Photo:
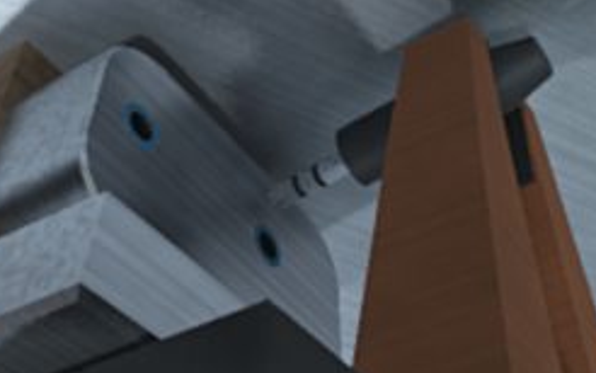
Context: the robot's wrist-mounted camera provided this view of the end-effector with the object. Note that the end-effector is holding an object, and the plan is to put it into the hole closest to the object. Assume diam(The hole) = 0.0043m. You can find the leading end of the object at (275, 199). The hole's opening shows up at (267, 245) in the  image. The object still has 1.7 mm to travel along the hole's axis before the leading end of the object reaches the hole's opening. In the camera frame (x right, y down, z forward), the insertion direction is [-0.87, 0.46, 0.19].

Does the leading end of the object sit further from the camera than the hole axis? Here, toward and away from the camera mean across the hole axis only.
Yes
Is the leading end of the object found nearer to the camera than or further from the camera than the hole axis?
Further
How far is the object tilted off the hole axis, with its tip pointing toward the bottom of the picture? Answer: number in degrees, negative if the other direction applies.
2
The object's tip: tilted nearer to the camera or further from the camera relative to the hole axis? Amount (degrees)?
Further, 2 degrees
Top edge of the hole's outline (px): (261, 232)
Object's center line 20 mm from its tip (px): (388, 138)
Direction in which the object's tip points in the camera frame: [-0.85, 0.48, 0.22]
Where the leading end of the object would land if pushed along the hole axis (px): (266, 203)
